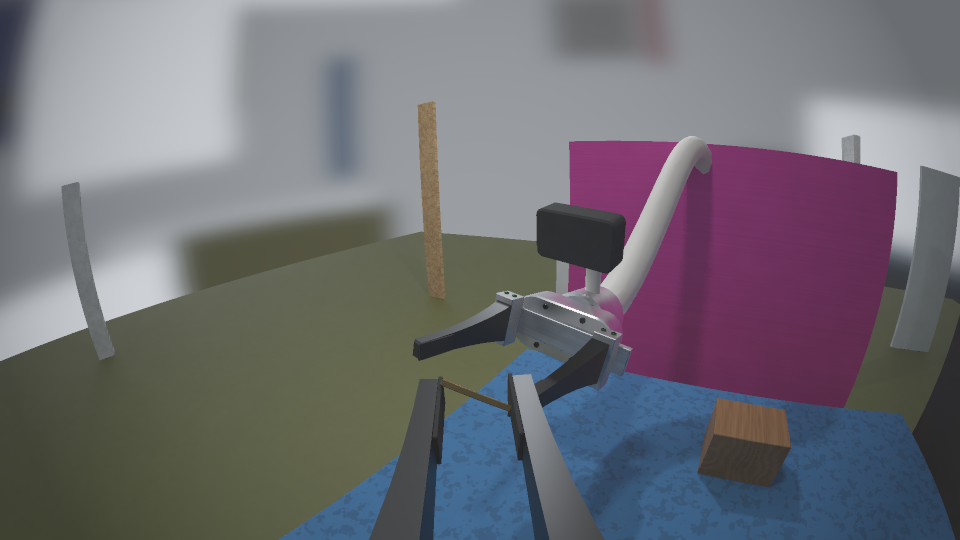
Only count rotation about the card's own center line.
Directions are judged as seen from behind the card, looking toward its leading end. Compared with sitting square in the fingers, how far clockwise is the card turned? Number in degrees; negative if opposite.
24
